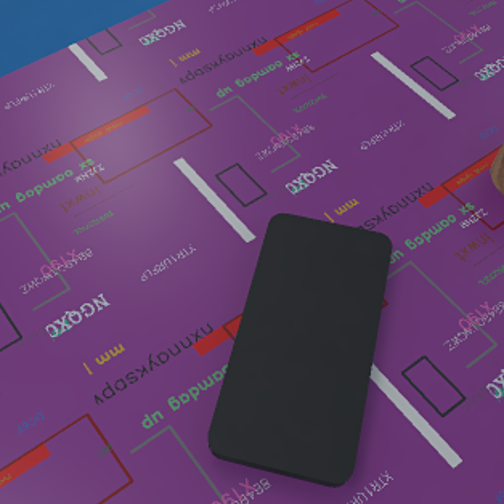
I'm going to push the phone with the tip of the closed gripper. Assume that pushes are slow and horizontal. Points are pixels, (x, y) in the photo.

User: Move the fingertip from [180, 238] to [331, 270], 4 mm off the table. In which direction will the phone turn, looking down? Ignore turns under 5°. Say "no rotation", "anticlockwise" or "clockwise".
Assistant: clockwise

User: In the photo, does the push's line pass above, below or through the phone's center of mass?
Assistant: Above it

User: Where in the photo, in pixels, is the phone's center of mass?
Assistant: [306, 337]
